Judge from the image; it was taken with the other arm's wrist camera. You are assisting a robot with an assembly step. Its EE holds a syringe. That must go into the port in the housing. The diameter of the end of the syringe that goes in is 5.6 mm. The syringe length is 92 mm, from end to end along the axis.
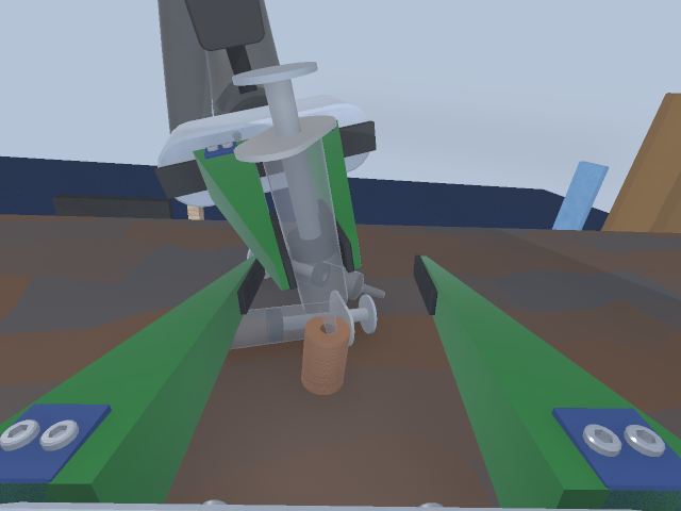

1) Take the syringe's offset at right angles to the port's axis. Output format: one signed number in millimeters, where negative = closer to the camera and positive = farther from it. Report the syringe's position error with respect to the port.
-3.2
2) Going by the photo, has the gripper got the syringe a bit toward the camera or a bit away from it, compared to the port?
A bit toward the camera, 3.2 mm.
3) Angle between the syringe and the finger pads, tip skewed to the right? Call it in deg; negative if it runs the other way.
0
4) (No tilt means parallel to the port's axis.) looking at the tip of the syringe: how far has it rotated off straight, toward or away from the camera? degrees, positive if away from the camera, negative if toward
+10°
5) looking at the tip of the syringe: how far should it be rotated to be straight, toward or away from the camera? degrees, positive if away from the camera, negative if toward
-10°
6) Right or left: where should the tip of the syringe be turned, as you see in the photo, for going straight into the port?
left
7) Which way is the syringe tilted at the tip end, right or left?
Right
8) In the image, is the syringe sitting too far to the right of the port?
Yes
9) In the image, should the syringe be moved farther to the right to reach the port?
No
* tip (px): (331, 330)
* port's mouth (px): (327, 328)
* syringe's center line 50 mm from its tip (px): (307, 221)
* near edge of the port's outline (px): (327, 333)
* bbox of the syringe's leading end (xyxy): [326, 326, 337, 335]
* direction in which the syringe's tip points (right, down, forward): [0.14, 0.81, 0.57]
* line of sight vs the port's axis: 52°
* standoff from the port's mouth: 1.7 mm
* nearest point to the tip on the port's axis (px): (328, 325)
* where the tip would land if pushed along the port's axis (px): (331, 334)
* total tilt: 17°
